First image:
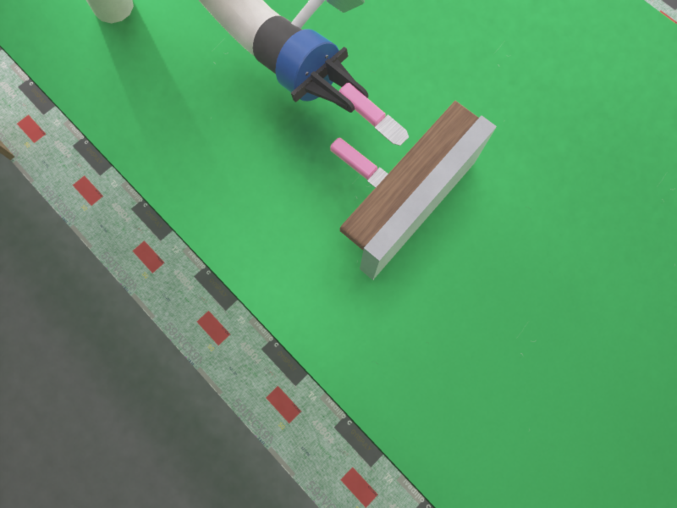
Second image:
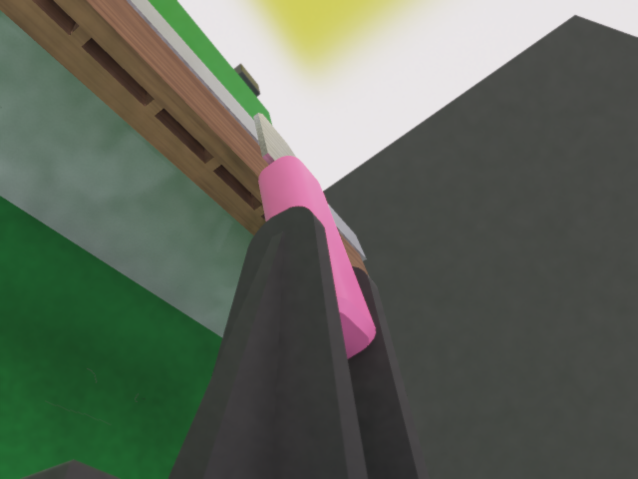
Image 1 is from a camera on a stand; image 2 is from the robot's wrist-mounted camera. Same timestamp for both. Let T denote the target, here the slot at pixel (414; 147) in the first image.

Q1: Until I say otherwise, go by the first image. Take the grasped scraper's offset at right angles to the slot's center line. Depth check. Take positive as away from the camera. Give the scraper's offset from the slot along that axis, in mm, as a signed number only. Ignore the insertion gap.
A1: -32
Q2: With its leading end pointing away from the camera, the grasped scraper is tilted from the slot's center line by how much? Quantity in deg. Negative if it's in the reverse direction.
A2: -1.2
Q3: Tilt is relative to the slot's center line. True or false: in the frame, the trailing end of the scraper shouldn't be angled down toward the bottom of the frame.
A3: False
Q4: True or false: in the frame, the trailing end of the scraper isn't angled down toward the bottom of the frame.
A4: True
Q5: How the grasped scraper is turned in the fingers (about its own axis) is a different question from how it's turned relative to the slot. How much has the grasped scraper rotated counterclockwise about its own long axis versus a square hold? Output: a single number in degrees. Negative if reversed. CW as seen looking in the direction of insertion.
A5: 0.5
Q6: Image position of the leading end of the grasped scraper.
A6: [404, 141]
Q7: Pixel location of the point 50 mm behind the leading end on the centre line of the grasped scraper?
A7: [373, 115]
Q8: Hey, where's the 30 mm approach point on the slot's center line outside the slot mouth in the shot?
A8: [395, 133]
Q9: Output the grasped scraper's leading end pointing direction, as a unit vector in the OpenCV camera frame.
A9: [0.72, 0.67, -0.18]
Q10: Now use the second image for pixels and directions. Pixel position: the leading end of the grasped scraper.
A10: [274, 130]
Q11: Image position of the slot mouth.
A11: [185, 137]
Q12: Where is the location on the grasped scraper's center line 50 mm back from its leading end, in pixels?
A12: [295, 203]
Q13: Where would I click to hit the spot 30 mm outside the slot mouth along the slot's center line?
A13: [186, 180]
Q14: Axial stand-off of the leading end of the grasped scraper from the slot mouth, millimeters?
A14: 8 mm
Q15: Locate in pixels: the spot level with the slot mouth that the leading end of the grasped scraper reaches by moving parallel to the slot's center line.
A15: [271, 120]
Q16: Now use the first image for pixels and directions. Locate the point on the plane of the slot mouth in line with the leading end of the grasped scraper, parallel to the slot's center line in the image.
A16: [409, 145]
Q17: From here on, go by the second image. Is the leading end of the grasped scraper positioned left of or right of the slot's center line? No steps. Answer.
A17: Right
